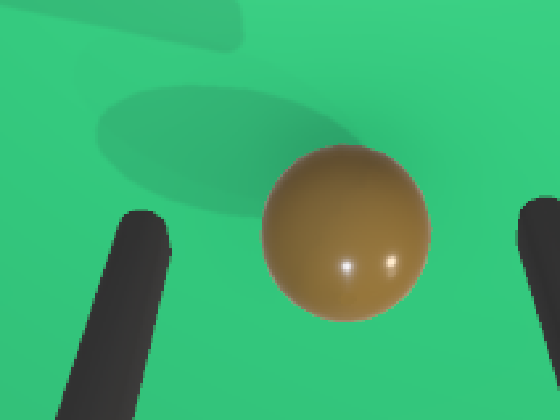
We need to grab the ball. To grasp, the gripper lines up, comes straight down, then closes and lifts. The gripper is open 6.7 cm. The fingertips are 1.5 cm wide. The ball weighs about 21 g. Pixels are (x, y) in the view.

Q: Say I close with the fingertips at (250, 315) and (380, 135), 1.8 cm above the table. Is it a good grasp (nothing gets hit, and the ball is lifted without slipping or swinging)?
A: Yes.
